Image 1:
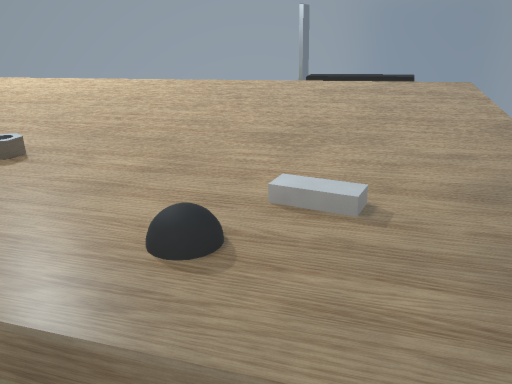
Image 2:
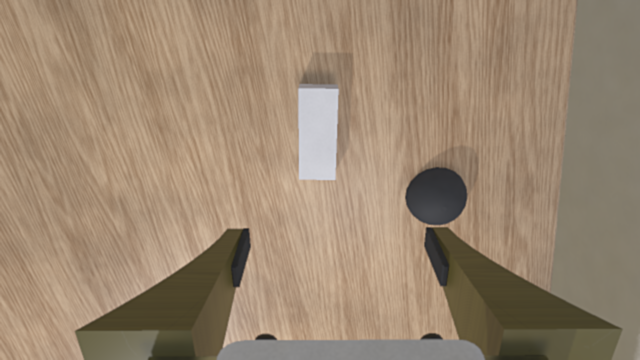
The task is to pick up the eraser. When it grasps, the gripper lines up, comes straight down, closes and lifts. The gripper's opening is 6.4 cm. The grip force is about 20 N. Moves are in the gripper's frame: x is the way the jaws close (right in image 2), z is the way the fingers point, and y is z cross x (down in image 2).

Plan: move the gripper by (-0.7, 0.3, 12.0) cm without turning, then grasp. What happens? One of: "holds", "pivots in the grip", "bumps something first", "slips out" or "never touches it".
holds

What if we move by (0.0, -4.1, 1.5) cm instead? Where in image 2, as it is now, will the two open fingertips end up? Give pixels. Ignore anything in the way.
(248, 116) and (425, 115)

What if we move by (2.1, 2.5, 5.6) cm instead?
(311, 221) and (436, 220)

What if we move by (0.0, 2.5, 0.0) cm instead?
(255, 291) and (418, 290)

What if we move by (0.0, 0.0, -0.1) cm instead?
(249, 238) and (424, 237)
